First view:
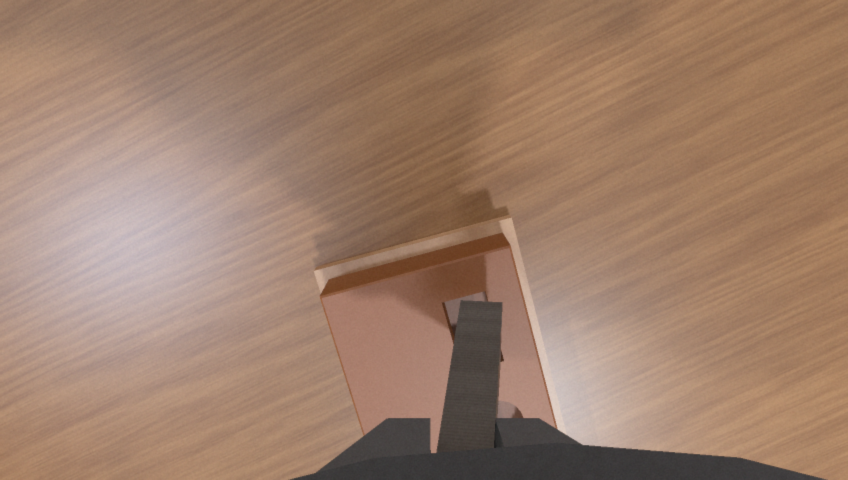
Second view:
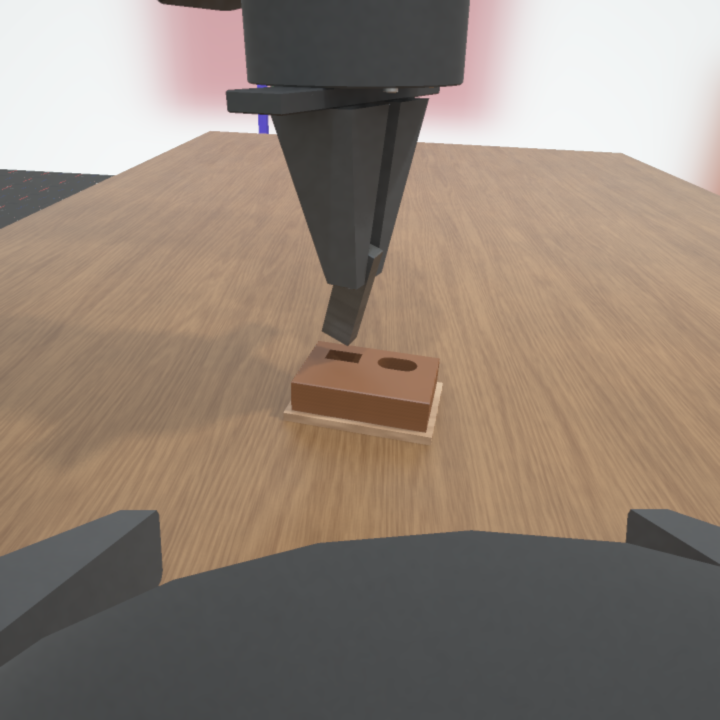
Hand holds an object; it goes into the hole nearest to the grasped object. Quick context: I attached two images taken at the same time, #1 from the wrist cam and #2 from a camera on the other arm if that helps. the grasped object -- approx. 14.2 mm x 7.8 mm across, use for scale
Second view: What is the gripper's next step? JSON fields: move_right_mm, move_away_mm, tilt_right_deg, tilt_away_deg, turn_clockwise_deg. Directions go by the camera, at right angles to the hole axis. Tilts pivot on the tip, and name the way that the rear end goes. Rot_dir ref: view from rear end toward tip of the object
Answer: {"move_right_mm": 2.6, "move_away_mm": -2.3, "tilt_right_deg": -11, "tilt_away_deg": 15, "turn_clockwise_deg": -15}

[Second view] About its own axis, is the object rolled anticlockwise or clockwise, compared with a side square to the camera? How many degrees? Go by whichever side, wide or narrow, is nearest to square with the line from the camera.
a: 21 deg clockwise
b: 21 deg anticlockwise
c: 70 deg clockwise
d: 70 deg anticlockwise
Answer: a
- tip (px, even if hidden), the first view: (481, 331)
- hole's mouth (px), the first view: (473, 332)
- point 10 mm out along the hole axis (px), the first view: (476, 349)
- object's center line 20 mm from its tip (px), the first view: (473, 400)
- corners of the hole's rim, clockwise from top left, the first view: (441, 302), (485, 291), (504, 361), (461, 372)
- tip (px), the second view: (338, 335)
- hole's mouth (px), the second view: (343, 356)
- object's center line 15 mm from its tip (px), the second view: (345, 310)
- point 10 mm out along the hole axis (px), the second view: (344, 336)
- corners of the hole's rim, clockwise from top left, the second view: (330, 349), (362, 354), (358, 363), (324, 358)
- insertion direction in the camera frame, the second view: [-0.05, 0.88, 0.48]
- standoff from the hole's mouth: 9.4 mm
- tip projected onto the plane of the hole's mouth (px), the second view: (338, 353)
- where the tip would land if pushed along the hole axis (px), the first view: (477, 316)
